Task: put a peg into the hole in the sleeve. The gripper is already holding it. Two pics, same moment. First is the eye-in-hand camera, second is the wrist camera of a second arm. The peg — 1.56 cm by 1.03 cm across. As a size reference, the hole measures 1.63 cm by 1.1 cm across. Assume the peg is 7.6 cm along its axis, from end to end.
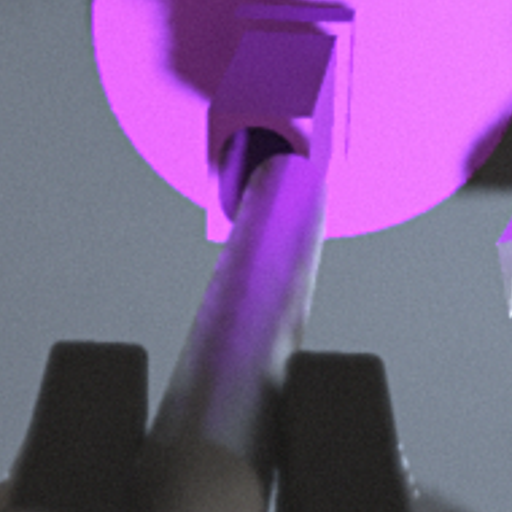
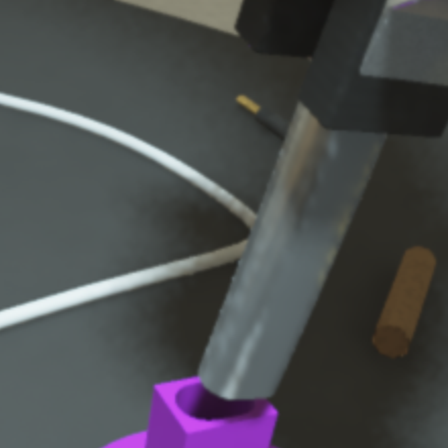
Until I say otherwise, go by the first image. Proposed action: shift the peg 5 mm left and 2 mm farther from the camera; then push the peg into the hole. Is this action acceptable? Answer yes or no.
No. Tilt the peg's back end 9 degrees farther from the camera, pivoting on its leading end. Twist it 2 degrees counterclockwise, as seen from its back end. Then make that move, and slide it straight in.
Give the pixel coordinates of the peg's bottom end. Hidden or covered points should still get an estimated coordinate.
(286,212)
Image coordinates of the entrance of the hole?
(257,181)
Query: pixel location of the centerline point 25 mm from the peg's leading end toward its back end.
(265,283)
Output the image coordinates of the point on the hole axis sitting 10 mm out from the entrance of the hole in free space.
(245,215)
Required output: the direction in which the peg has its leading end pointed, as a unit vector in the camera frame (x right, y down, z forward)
[0.16, -0.40, 0.90]
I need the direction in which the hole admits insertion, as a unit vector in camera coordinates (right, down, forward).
[0.20, -0.53, 0.82]
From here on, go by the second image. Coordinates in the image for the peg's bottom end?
(237,380)
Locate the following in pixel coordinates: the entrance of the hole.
(216,399)
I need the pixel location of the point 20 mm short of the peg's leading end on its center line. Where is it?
(275,288)
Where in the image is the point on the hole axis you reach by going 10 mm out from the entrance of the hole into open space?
(224,357)
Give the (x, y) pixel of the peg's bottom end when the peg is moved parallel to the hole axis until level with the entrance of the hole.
(229,416)
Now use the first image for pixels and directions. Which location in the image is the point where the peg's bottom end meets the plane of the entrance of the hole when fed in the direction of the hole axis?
(295,183)
